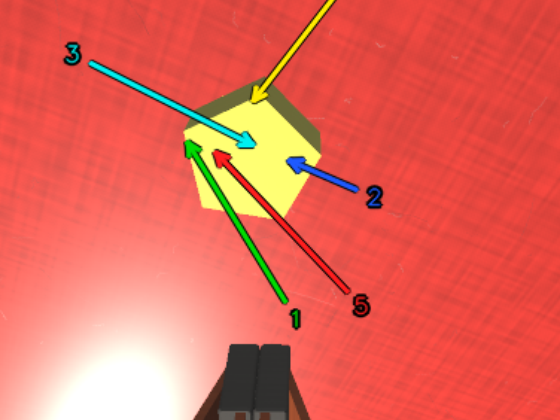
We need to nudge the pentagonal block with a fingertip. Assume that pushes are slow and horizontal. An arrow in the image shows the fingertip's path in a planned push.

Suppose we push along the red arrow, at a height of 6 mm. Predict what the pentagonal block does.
It slides, and turns clockwise by about 40° (seen from above).
